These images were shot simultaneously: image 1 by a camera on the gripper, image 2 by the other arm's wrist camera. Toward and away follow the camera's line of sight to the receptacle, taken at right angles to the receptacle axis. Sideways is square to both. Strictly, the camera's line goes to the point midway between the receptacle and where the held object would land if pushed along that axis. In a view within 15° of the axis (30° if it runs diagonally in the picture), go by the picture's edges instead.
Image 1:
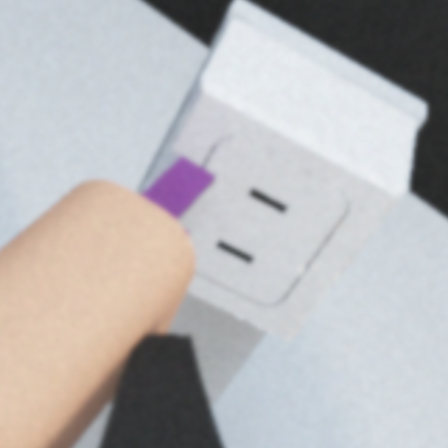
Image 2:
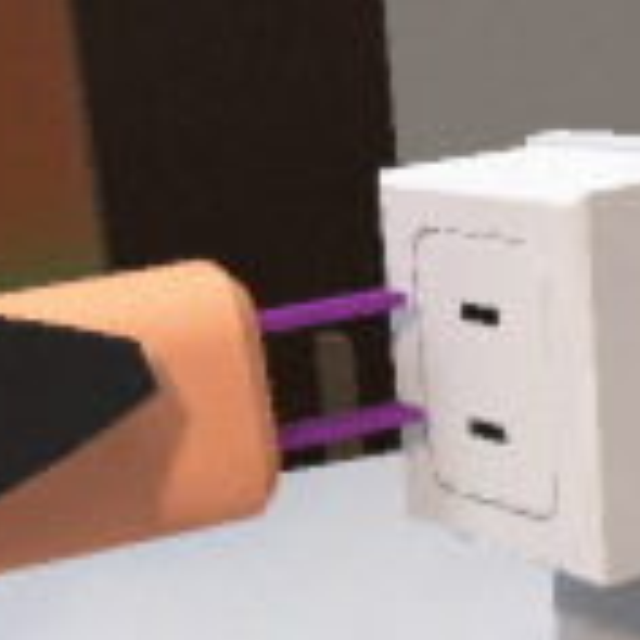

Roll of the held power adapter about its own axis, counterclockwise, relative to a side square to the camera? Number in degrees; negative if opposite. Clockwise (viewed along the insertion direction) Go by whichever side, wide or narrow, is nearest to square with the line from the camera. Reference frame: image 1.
15
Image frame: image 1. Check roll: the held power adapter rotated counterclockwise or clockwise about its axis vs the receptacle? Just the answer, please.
counterclockwise
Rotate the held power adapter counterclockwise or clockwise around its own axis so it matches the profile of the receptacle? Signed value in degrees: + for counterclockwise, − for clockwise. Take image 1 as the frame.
-4
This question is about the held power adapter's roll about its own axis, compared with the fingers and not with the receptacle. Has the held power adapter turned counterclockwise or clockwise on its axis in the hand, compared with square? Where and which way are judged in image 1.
clockwise
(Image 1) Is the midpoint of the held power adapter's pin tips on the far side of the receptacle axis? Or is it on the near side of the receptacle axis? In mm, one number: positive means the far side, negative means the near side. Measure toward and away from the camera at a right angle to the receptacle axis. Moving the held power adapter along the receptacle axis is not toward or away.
-2.4
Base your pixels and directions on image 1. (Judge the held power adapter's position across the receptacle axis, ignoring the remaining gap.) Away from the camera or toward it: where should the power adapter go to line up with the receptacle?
Away from it
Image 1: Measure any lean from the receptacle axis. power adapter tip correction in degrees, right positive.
-13
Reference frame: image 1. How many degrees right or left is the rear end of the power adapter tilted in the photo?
13° left.
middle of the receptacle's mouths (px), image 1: (251, 227)
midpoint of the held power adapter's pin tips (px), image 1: (186, 196)
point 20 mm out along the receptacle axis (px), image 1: (223, 307)
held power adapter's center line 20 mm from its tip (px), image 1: (121, 263)
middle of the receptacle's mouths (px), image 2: (483, 373)
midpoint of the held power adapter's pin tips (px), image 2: (406, 354)
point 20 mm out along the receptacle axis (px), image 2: (325, 411)
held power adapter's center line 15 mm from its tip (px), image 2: (279, 379)
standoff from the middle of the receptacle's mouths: 1.9 mm
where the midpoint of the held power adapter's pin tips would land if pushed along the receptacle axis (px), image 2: (420, 350)
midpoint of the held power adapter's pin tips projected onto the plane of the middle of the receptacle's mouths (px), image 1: (189, 190)
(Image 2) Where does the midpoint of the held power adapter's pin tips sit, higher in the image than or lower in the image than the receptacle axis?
higher
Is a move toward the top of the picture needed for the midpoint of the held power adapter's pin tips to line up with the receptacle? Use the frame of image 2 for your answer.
no
